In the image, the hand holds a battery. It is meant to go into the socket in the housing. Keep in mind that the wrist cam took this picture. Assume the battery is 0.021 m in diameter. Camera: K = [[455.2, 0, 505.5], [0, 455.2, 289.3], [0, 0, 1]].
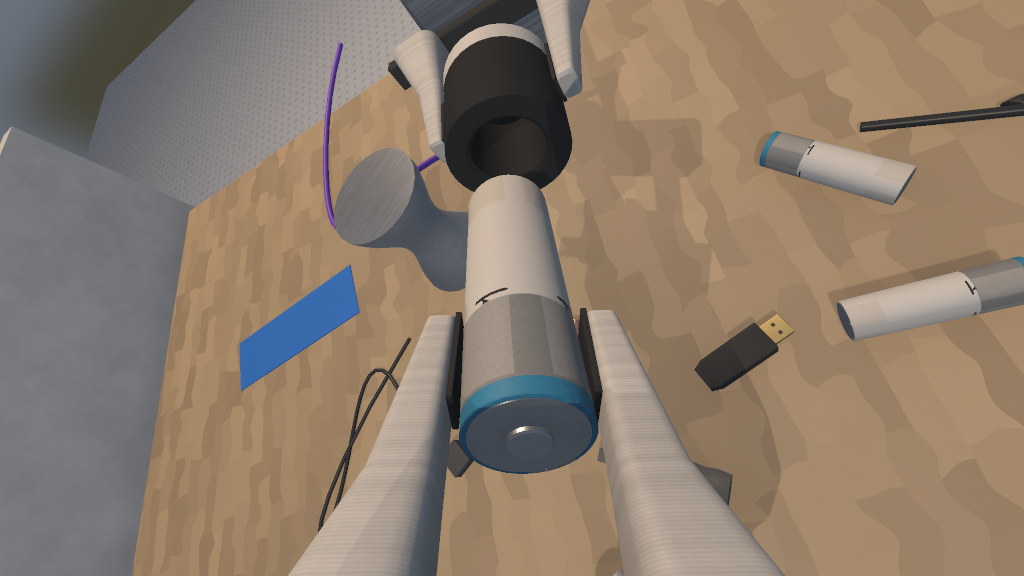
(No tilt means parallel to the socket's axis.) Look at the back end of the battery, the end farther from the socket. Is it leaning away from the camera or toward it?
Toward it

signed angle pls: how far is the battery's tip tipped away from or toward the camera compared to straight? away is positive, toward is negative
+18°

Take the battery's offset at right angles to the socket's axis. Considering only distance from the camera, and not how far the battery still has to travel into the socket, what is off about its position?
It is too far from the camera

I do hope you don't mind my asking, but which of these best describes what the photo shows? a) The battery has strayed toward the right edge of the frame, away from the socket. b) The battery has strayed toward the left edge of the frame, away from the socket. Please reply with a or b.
b

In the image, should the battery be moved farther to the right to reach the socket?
Yes
